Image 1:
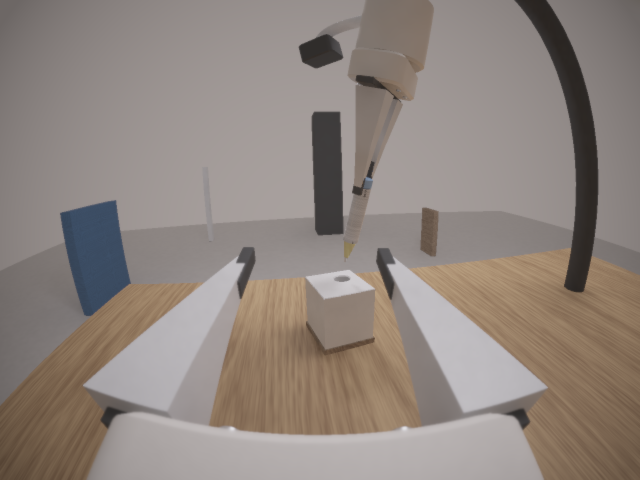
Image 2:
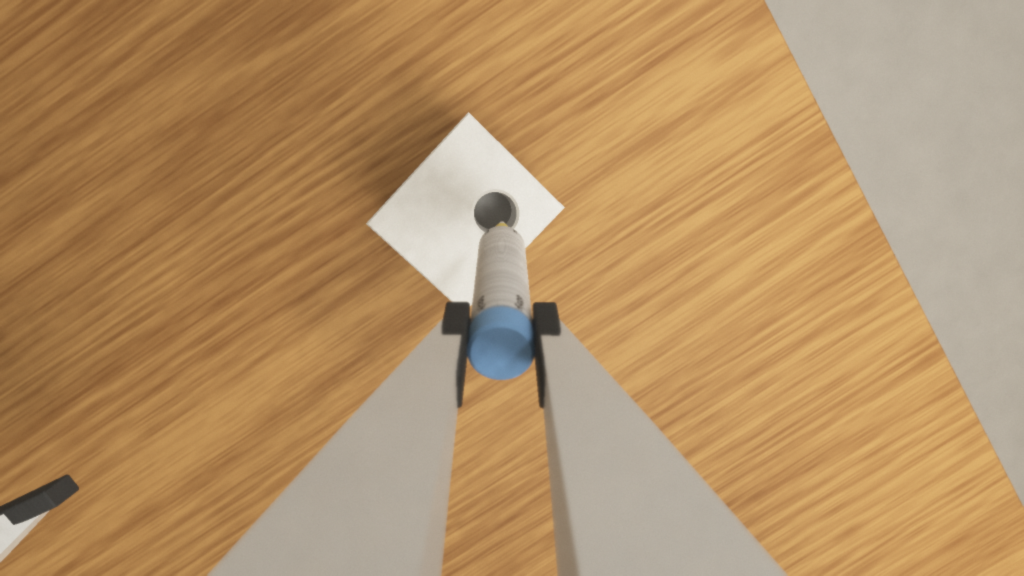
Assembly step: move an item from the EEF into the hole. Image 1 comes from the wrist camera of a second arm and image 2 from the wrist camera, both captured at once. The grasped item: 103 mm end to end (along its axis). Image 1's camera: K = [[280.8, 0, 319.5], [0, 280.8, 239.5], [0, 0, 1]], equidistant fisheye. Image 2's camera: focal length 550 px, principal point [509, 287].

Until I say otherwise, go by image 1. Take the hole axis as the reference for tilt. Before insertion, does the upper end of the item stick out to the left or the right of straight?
right
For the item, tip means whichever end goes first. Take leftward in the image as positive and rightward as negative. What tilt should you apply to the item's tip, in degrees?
-13°
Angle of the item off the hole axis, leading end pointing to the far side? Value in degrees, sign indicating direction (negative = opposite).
9
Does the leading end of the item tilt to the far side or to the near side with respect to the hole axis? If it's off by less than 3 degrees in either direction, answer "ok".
far side
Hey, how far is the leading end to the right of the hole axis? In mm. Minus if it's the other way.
4
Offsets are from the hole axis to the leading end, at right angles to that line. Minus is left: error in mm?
4 mm
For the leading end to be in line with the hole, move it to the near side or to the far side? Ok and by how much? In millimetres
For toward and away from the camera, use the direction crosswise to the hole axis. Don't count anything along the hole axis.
near side, 1 mm
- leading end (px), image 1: [344, 262]
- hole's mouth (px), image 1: [342, 278]
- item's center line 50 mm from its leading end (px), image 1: [354, 223]
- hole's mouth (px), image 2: [495, 213]
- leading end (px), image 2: [501, 223]
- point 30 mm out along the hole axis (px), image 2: [498, 216]
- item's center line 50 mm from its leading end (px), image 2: [501, 270]
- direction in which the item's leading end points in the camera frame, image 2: [-0.01, -0.43, 0.90]
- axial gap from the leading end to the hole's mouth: 21 mm
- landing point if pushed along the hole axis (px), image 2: [499, 220]
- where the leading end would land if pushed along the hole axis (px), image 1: [345, 278]
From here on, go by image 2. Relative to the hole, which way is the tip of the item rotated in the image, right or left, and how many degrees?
Right, 3 degrees
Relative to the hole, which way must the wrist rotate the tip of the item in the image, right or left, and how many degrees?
Left, 3 degrees
